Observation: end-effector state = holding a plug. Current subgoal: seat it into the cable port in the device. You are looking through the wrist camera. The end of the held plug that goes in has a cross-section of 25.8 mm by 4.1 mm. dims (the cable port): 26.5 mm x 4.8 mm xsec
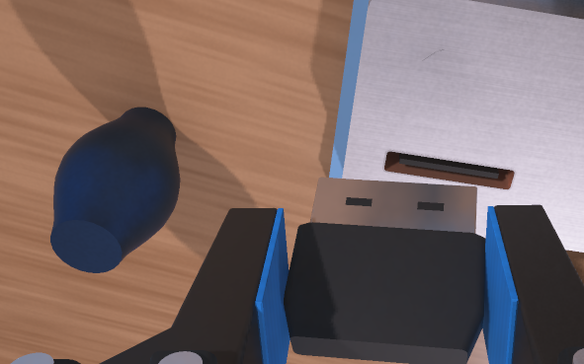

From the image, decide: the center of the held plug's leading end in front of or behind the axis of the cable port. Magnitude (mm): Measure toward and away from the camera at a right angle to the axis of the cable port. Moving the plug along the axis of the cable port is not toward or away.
14.4 mm in front
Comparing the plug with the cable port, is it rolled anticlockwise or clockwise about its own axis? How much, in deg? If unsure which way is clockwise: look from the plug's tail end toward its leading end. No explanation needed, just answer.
9 degrees anticlockwise
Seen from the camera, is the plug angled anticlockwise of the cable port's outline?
Yes
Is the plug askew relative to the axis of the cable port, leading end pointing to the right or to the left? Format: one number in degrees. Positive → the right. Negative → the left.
5
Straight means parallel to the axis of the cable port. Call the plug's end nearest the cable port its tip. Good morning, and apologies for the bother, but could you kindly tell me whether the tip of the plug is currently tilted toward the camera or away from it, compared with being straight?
Toward
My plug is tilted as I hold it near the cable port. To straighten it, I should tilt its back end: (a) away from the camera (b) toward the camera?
b
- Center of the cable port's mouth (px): (449, 170)
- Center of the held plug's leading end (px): (397, 188)
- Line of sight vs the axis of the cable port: 31 degrees
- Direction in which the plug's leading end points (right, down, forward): [0.11, -0.80, 0.59]
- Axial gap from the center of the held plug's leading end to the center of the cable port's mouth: 29.6 mm
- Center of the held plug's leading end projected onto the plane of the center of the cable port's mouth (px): (400, 108)
